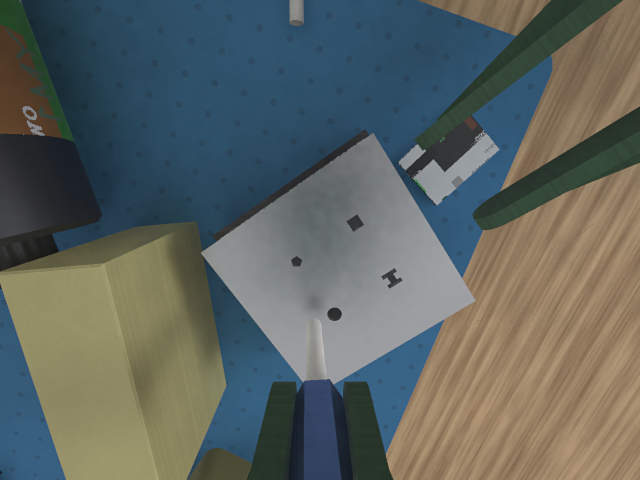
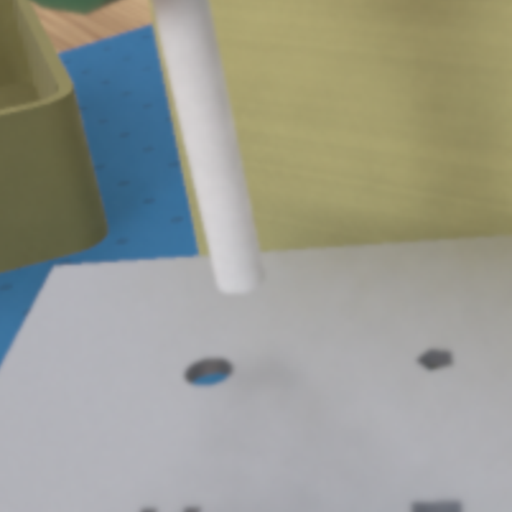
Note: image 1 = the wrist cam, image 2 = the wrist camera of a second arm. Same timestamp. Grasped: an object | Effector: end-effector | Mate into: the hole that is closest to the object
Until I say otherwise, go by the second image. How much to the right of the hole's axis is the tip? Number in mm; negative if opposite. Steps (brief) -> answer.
Tip at (241, 280), hole at (208, 371)
Gap along the axis ≈ 6.4 mm
Pushed straight in, it lands at (251, 336)
Its miss has a component of 48.6 px to the right
Scale that way ≈ 10.37 px/mm
Offset = 48.6 / 10.37 = 4.7 mm
=> 4.7

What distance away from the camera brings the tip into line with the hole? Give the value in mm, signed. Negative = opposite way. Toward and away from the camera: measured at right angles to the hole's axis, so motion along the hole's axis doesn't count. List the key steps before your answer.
The second image: tip at (241, 280), hole at (208, 371)
The first image: tip at (313, 325), hole at (334, 314)
Let g be the gap along the axis, d the offset away from the second image's camera, and s the offset to the right in the second image
s ≈ 4.7 mm
In the second image it looks 7.9 mm out along the axis: 0.84 g + 0.55 d - 0.01 s = 7.9
In the first image it looks -6.7 mm across the axis (right is positive): -0.74 d - 0.68 s = -6.7
Solving: g = 6.4 mm, d = 4.7 mm
=> -4.7
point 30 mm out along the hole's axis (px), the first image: (340, 372)
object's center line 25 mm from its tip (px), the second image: (186, 28)
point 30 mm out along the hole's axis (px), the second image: (145, 68)
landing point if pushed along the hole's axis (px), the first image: (314, 315)
